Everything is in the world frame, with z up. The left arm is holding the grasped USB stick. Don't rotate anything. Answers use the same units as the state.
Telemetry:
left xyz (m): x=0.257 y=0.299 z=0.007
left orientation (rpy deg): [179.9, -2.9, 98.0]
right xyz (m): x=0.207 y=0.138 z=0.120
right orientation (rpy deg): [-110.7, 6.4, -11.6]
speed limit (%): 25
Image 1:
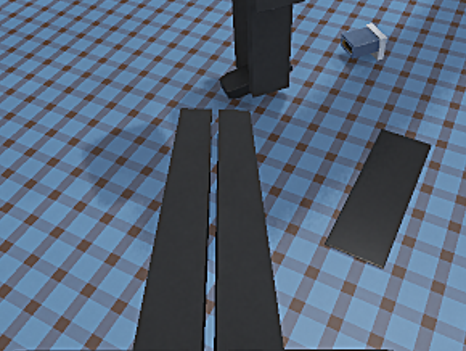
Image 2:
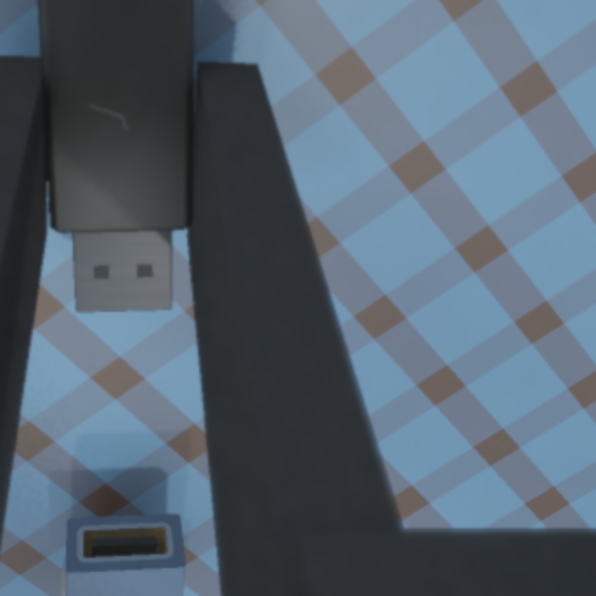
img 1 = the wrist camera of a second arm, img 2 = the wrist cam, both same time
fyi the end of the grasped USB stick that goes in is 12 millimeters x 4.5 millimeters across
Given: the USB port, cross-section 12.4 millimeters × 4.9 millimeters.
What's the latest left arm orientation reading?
[179.9, -2.9, 98.0]
